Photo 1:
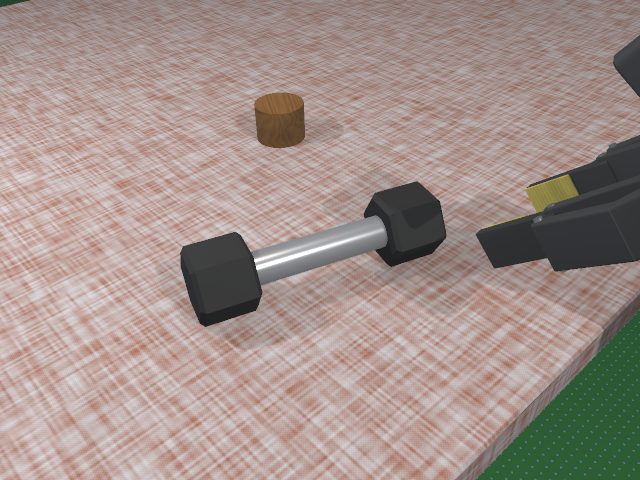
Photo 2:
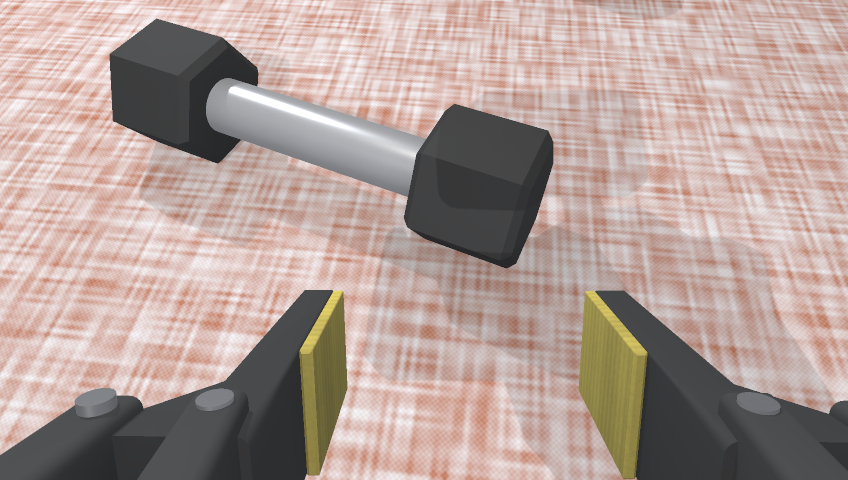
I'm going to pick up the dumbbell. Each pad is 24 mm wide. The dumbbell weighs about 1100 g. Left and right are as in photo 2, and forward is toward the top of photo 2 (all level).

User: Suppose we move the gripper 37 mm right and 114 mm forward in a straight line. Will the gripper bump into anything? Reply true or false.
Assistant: false
